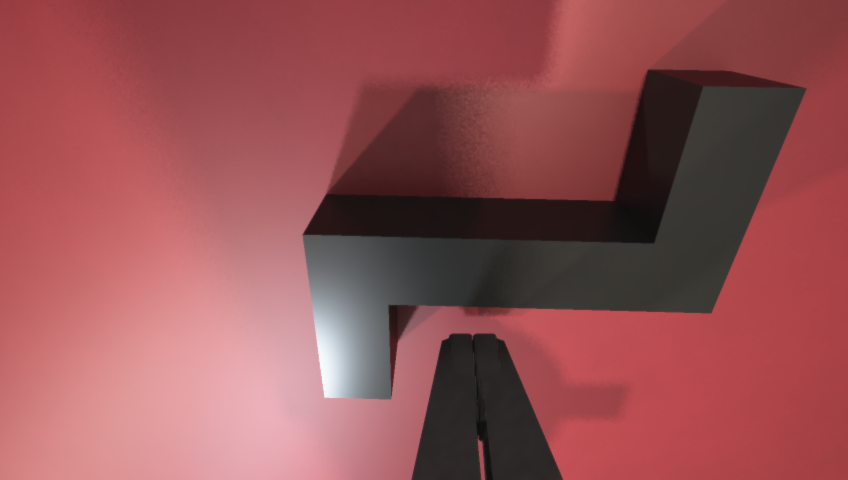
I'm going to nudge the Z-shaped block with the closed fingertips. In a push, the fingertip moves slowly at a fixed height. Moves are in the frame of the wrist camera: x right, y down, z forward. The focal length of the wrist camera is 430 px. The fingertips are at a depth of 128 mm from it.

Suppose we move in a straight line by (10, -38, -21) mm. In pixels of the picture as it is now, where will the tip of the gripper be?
(523, 211)

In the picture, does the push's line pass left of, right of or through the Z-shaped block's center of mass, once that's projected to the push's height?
Through it

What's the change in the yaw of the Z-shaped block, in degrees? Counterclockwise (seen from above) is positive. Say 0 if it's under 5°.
0

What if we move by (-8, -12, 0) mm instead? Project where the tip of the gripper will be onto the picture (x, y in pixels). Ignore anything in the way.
(444, 303)

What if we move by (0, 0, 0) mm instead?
(472, 346)
